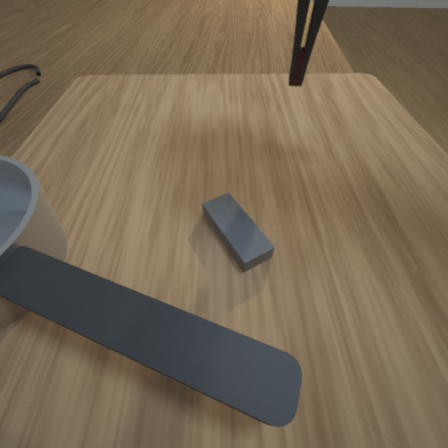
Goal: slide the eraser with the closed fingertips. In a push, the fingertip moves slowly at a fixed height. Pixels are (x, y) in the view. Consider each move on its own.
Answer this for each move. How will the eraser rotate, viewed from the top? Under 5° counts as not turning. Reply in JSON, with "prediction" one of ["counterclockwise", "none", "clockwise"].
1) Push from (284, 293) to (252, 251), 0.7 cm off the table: {"prediction": "none"}
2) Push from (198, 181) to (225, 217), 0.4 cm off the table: {"prediction": "none"}
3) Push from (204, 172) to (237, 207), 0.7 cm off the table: {"prediction": "clockwise"}
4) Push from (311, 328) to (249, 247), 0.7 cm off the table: {"prediction": "none"}
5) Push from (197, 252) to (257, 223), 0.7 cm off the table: {"prediction": "counterclockwise"}
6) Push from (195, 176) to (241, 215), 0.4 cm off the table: {"prediction": "clockwise"}
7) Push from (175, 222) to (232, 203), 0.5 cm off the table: {"prediction": "clockwise"}
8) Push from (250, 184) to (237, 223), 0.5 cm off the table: {"prediction": "counterclockwise"}
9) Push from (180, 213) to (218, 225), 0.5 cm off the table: {"prediction": "clockwise"}
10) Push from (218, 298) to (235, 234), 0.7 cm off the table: {"prediction": "counterclockwise"}
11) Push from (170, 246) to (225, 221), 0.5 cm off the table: {"prediction": "clockwise"}
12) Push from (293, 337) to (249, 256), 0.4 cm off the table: {"prediction": "none"}
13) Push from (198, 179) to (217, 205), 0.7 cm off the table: {"prediction": "none"}
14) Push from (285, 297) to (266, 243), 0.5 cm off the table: {"prediction": "counterclockwise"}
